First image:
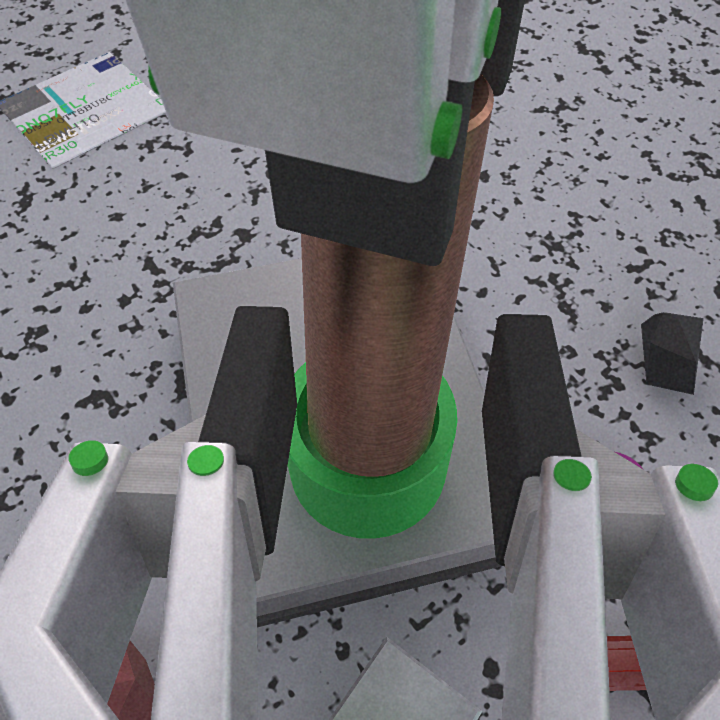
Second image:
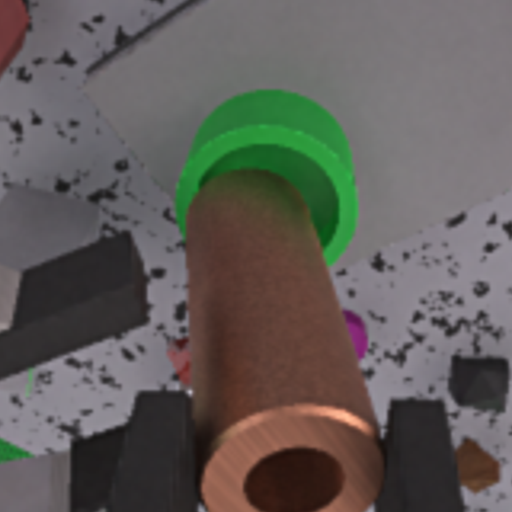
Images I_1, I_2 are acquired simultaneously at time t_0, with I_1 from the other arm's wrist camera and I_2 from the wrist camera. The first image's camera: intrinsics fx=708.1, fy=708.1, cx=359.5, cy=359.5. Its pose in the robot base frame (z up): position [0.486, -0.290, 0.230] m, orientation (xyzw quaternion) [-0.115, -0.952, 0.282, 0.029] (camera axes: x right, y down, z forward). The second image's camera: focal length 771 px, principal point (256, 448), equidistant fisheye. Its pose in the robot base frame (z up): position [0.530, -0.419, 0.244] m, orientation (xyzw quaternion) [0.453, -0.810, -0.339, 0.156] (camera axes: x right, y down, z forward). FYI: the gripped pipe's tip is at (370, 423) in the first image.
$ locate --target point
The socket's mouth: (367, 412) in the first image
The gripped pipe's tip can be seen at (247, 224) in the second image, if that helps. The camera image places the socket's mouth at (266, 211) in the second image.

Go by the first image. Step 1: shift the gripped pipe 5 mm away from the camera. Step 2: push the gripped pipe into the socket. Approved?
No. Swing the gripped pipe's tail end 2.4° left and 8.0° towards the camera, pivoting on its tip. Then make that move, and slide it straight in.
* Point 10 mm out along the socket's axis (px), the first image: (367, 391)
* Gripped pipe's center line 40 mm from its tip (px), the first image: (379, 299)
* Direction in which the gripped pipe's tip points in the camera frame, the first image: [-0.03, 0.66, 0.75]
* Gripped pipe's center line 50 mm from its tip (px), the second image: (270, 350)
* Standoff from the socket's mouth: 3 mm
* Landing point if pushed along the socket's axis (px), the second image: (248, 218)
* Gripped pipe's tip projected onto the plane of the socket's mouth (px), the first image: (370, 429)
